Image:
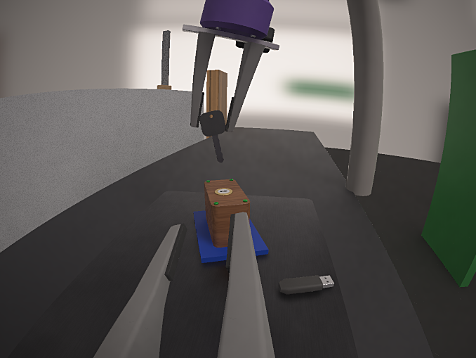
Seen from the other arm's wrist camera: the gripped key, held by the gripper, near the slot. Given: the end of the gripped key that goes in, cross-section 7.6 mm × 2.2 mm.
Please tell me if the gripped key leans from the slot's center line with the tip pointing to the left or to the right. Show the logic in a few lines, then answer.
Tip at (221, 162)
50 mm back along its center line: (212, 120)
If it were straight, that would be at (221, 119)
The difference has a component of 9.3 px to the left
At about 0.9 px/mm, that's 9.3 / 0.9 = 10.3 mm
Its top leans asin(10.3 / 50) = 12° that way, so its tip points to the right
So: right
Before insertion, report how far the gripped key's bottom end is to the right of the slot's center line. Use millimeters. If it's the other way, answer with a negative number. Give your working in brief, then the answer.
Tip at (221, 162), slot at (223, 191)
Gap along the axis ≈ 30.8 mm
Pushed straight in, it lands at (221, 187)
Its miss has a component of 1.9 px to the left
Scale that way ≈ 0.85 px/mm
Offset = 1.9 / 0.85 = 2.2 mm
So: -2.2
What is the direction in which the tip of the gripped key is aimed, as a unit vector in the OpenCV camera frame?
[0.17, 0.90, 0.41]
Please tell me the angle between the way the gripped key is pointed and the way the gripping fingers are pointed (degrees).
24°
